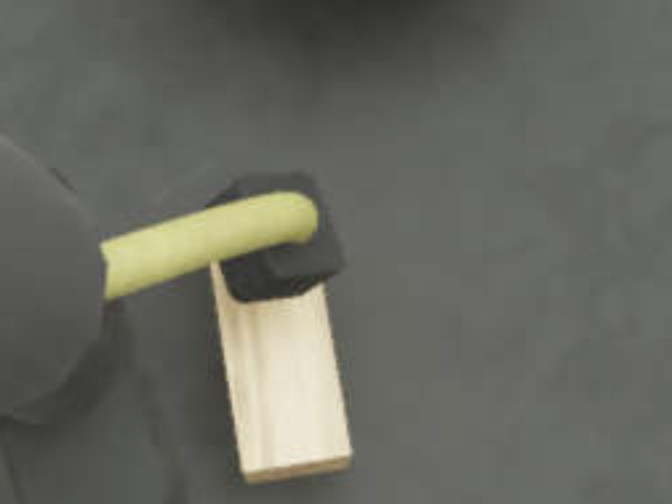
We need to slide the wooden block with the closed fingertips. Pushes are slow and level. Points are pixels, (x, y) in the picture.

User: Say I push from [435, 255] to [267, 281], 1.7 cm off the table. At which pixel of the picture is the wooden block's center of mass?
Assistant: [276, 343]

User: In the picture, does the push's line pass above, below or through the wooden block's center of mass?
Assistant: Above it

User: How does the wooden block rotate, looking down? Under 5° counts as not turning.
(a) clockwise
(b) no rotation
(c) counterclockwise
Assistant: c
